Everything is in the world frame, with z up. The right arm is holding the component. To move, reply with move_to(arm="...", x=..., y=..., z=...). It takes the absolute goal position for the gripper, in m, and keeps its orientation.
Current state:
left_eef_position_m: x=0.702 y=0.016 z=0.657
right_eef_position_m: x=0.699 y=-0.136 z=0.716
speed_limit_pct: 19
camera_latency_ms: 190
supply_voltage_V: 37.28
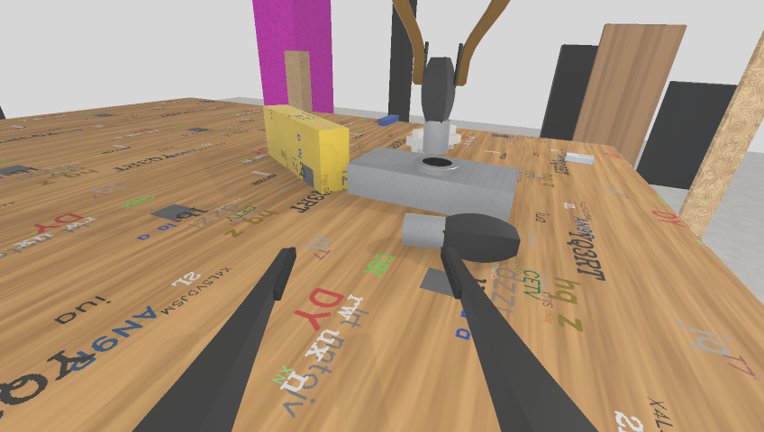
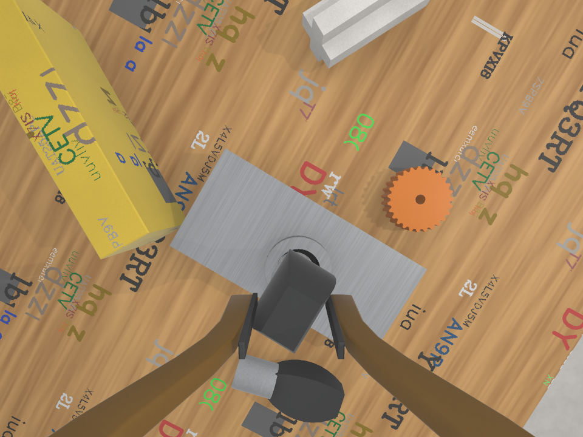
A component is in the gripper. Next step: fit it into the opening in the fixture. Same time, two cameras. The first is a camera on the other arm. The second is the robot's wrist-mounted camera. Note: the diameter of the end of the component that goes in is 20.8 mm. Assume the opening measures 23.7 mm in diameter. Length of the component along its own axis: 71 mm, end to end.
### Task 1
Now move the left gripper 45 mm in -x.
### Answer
move_to(arm="left", x=0.657, y=0.016, z=0.657)
